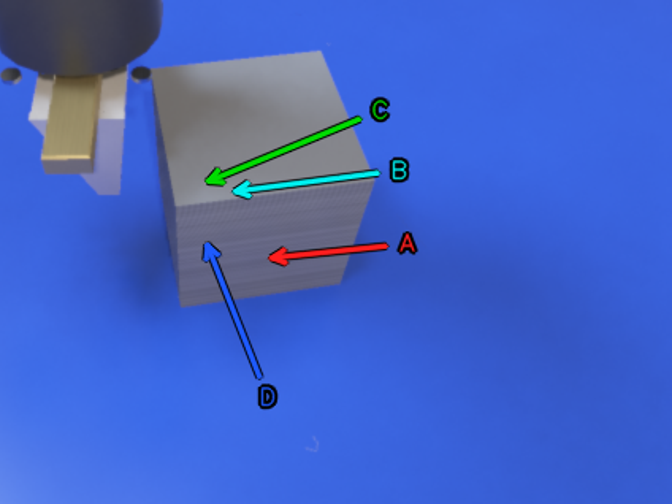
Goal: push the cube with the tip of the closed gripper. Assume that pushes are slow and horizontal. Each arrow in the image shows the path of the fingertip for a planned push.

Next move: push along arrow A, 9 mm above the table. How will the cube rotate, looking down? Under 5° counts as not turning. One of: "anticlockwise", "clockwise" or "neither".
clockwise
